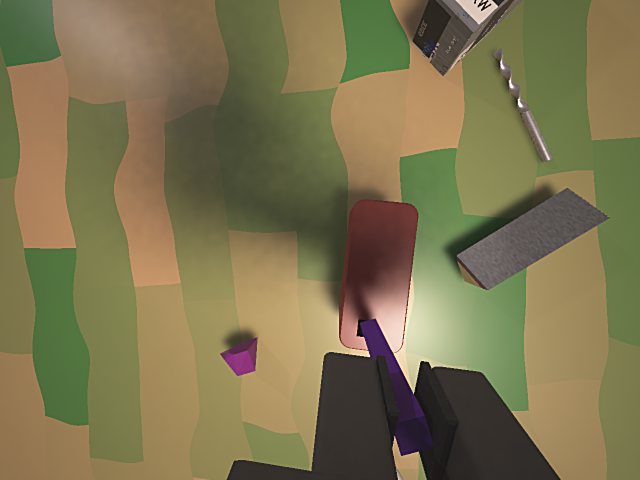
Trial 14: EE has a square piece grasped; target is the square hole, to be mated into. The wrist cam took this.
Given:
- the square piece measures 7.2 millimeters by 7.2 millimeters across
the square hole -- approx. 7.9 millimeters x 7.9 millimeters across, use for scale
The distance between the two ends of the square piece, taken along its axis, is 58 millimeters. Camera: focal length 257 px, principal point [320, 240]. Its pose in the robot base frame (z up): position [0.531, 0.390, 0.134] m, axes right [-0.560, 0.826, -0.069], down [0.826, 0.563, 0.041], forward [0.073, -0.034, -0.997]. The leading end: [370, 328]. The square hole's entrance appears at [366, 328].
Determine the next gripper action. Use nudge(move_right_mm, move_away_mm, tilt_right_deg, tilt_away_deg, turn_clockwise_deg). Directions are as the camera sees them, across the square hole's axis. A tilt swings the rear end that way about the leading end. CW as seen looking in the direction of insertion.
nudge(-1.7, 1.5, -2, -1, 23)
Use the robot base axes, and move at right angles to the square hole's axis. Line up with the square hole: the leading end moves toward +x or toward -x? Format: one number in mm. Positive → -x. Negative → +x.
-2.2
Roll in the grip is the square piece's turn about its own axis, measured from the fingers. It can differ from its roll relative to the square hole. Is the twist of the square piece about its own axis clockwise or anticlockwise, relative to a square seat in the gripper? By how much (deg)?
23° anticlockwise
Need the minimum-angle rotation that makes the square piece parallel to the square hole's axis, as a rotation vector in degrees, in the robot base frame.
[2, 1, 0]
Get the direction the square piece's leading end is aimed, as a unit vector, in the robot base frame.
[0.01, -0.03, -1.00]
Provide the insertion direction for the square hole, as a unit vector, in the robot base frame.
[0.00, 0.00, -1.00]
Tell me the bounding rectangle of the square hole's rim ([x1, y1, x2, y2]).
[356, 319, 375, 338]
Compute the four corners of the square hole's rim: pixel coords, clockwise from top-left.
[358, 319], [375, 321], [373, 338], [356, 336]
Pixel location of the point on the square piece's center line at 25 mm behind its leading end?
[381, 357]
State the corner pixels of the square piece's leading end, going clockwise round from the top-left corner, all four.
[359, 322], [375, 318], [380, 334], [364, 338]
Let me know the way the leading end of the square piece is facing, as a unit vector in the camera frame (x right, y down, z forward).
[0.04, -0.05, 1.00]
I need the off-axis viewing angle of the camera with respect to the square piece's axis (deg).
23
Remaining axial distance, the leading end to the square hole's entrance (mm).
4.4 mm
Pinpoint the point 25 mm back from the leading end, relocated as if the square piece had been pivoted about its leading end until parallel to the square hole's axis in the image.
[379, 356]
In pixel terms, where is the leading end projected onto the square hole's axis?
[367, 332]
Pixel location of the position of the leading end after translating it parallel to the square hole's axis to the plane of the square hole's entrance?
[368, 324]
